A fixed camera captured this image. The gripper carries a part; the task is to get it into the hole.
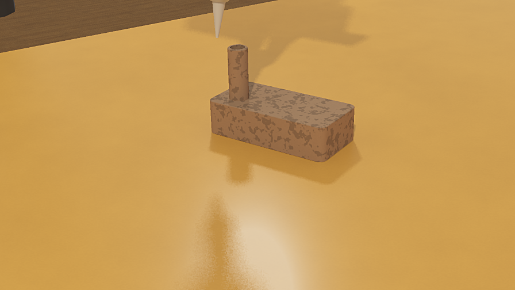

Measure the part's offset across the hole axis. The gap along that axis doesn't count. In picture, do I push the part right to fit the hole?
Yes

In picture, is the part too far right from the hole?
No

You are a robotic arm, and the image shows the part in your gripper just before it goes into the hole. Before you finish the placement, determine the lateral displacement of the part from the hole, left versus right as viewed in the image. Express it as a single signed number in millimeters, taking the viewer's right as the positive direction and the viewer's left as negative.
-9.3 mm

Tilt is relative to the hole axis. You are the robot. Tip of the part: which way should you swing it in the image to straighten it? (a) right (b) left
a

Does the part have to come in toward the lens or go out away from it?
out

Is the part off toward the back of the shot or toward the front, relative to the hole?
Toward the front
